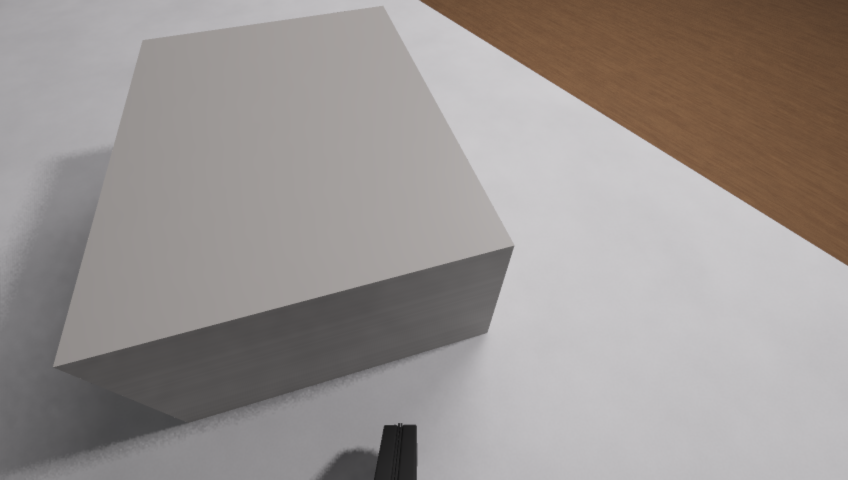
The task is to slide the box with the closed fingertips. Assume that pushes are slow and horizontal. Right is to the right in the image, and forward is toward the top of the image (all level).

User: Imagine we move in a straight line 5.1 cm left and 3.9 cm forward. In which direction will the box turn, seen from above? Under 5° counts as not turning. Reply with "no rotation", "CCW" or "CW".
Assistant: CW

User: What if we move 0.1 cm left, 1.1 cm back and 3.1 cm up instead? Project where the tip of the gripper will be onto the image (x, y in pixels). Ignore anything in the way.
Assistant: (388, 459)

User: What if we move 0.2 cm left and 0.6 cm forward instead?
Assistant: (395, 421)

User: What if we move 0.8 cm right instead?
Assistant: (423, 438)

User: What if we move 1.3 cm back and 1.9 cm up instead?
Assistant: (395, 472)
